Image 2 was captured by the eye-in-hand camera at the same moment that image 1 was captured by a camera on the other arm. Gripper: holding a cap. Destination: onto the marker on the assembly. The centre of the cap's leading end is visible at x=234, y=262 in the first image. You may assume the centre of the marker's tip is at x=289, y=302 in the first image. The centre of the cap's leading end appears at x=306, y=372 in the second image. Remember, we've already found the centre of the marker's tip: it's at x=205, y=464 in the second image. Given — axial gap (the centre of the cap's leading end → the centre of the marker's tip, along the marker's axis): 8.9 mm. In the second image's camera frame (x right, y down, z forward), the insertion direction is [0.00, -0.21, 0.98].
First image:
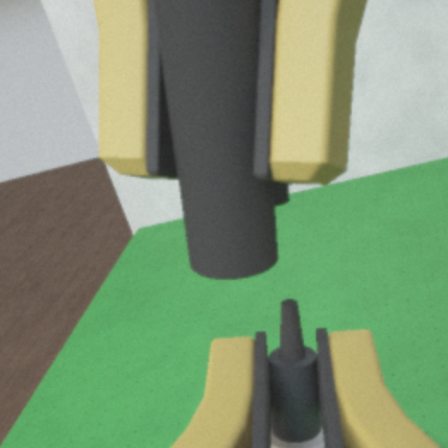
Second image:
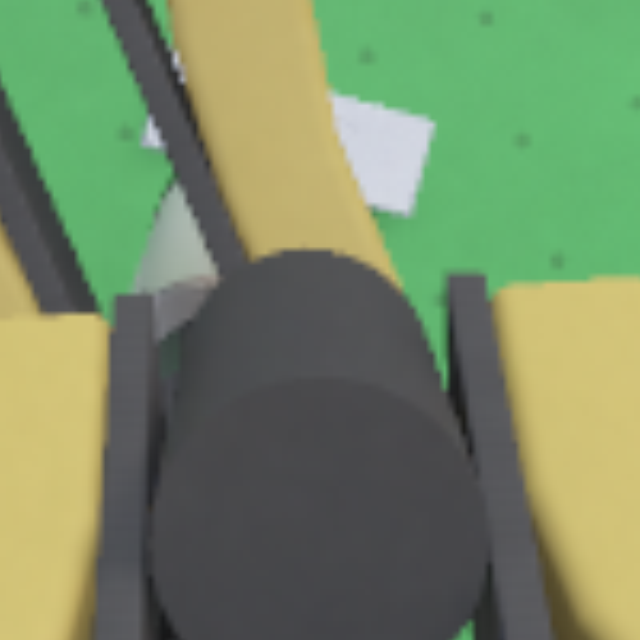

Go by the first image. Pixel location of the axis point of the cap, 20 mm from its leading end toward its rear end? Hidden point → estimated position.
x=220, y=120
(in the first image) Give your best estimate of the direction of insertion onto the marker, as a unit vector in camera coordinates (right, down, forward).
[0.06, 0.85, 0.53]
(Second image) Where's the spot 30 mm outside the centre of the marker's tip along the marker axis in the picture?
x=189, y=609
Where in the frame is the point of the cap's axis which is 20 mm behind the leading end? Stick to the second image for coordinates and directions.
x=312, y=454
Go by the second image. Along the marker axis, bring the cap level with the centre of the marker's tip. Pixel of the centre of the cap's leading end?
x=304, y=343
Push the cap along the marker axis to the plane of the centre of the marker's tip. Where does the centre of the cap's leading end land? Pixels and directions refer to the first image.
x=239, y=317
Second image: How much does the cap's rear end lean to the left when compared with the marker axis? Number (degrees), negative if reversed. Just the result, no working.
0
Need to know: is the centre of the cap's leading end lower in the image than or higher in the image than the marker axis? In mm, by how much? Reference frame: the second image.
7 mm higher
